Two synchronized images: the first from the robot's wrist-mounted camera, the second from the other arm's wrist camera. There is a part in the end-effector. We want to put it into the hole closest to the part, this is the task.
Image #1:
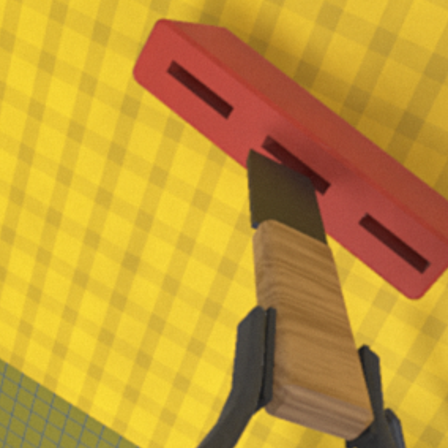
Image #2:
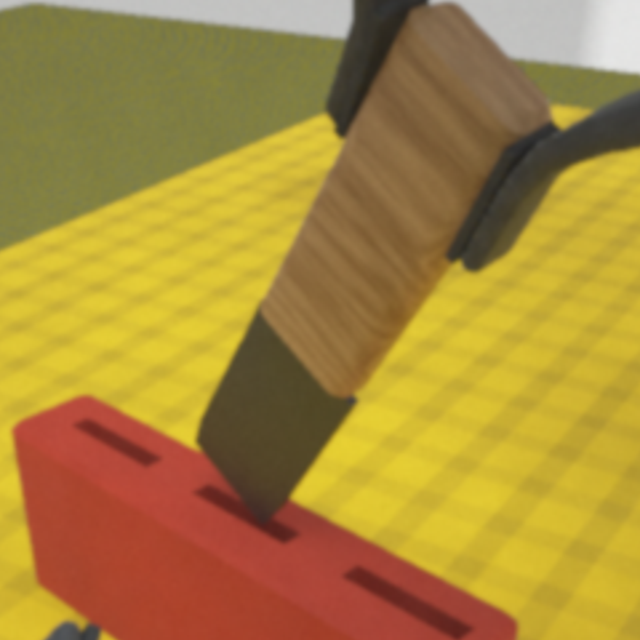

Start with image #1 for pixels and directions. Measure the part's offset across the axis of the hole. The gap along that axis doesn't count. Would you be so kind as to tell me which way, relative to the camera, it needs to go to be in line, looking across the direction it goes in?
Toward the camera
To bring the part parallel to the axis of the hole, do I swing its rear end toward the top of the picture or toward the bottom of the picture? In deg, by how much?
28° up
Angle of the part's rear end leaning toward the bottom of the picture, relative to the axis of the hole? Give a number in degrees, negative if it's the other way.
28
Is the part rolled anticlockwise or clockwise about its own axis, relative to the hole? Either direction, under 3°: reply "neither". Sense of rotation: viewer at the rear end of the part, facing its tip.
neither
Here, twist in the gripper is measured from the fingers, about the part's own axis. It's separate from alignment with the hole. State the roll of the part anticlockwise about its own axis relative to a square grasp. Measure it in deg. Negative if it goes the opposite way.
0
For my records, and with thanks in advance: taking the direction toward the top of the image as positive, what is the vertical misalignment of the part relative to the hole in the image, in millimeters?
+2.3 mm
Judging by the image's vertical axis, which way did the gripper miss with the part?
Up
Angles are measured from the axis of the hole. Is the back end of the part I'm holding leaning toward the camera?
Yes.
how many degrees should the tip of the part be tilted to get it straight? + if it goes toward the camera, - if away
+16°
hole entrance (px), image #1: (295, 165)
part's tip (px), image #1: (279, 164)
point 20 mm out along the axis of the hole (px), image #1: (274, 174)
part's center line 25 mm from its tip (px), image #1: (285, 202)
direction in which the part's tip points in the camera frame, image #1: [-0.12, -0.60, 0.79]
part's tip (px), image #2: (229, 482)
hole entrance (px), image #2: (244, 512)
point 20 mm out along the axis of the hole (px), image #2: (243, 431)
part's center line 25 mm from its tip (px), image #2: (269, 416)
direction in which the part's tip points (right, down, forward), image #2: [-0.33, 0.44, 0.83]
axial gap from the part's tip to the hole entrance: 6.8 mm
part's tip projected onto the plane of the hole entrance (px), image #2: (230, 508)
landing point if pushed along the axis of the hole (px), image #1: (286, 161)
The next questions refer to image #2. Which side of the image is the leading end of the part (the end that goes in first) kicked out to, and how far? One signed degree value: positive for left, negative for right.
19°
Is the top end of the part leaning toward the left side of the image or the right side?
Right side
